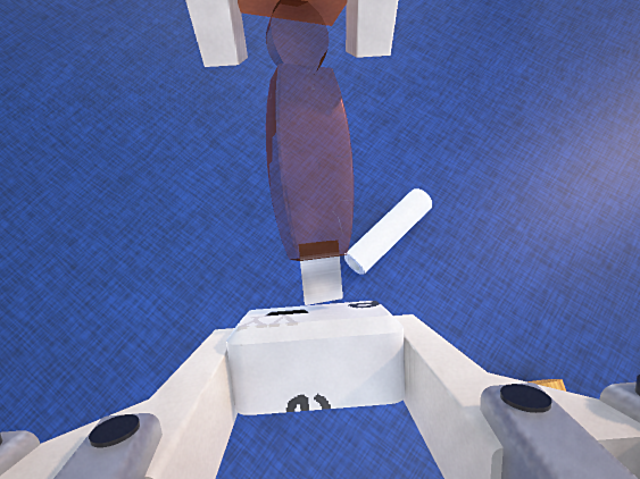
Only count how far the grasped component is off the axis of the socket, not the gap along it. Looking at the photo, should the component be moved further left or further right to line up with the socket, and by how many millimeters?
Further left, 7.3 mm
